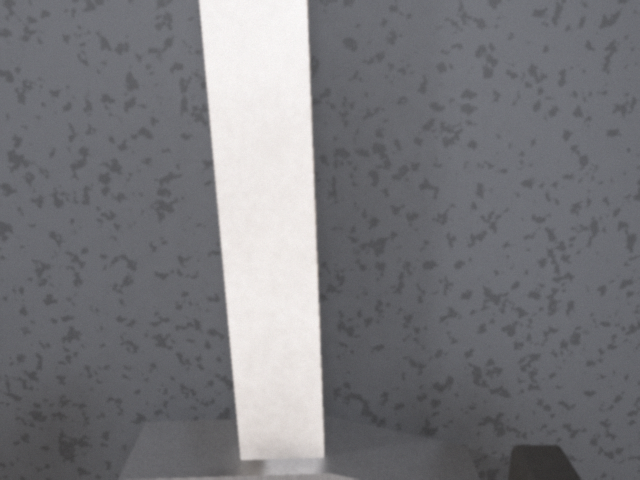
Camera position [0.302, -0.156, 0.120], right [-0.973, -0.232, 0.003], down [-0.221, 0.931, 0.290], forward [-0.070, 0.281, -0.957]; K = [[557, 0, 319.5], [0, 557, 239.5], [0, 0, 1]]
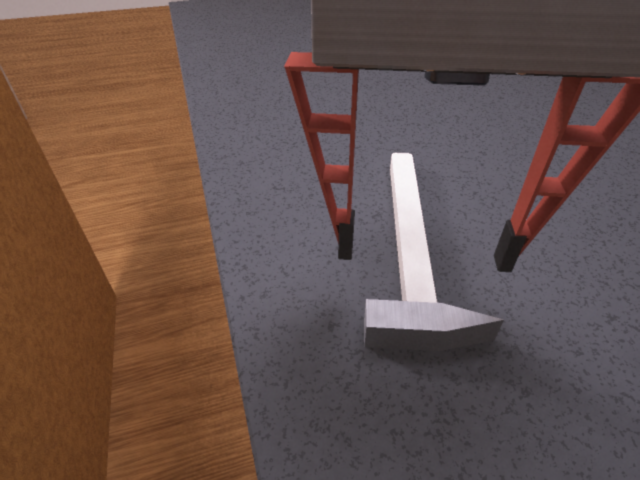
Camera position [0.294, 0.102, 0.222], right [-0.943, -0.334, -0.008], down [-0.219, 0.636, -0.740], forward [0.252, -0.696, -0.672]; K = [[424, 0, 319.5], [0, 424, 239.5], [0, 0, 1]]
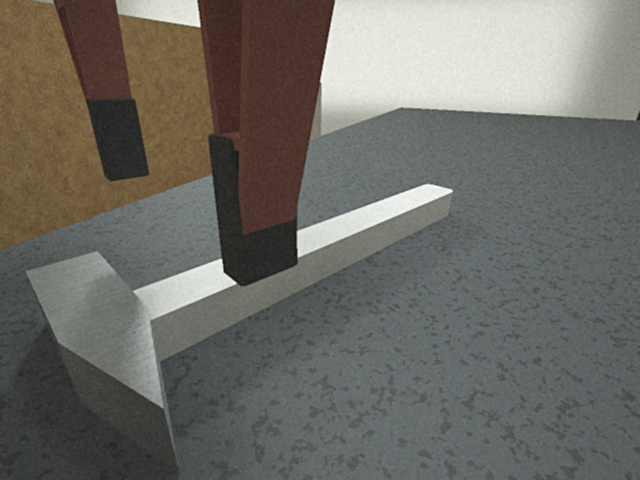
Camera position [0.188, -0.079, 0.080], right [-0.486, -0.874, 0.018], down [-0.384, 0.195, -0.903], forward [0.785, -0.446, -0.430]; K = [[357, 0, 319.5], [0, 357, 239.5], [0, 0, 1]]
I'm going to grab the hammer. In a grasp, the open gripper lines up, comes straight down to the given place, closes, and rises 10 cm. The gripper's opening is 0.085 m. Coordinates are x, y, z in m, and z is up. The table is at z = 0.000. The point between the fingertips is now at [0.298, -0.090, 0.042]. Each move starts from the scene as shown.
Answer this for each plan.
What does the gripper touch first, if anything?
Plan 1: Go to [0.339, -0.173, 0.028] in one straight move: Nothing
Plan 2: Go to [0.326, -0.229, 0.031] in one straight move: Nothing
